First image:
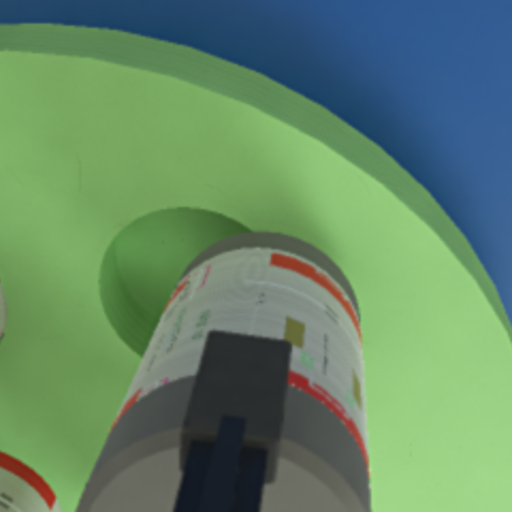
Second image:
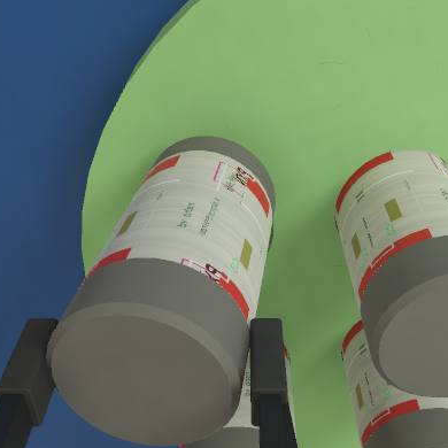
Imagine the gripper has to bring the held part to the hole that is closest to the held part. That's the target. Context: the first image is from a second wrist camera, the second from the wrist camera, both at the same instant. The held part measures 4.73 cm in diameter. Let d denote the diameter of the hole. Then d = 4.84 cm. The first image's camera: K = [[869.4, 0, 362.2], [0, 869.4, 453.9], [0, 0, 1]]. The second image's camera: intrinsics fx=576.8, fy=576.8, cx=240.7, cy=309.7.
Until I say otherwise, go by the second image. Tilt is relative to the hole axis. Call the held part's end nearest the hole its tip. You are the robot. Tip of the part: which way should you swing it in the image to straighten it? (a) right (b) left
b

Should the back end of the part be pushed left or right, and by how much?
Right, 8°

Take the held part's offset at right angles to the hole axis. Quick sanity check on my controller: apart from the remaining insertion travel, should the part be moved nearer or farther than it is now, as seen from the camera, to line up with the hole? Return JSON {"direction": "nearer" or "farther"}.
{"direction": "farther"}

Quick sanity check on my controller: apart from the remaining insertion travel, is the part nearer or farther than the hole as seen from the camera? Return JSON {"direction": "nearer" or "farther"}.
{"direction": "nearer"}

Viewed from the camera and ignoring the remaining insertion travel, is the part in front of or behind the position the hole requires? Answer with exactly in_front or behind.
in_front

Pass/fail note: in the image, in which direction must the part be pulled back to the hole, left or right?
Right

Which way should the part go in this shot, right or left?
It should go right.

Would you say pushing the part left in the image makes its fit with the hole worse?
Yes
